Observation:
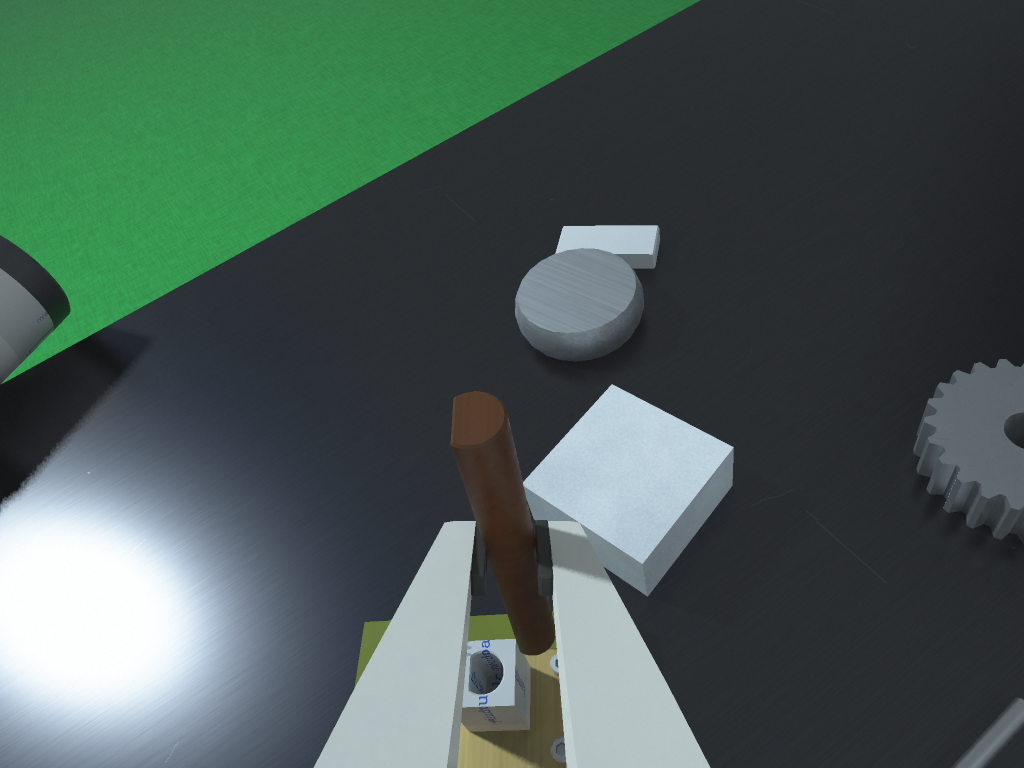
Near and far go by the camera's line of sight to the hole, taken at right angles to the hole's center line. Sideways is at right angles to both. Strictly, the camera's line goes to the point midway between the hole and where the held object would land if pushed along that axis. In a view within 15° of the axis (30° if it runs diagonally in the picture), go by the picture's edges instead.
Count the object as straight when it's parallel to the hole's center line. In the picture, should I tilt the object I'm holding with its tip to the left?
No

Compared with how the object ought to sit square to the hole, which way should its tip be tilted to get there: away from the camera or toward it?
Toward it

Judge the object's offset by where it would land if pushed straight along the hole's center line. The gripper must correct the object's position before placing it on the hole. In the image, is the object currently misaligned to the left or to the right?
To the right

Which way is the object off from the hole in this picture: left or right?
right

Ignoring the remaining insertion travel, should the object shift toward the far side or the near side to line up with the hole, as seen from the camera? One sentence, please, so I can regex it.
It should shift toward the far side.

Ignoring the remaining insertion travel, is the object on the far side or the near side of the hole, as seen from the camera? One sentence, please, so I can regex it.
It is on the near side.
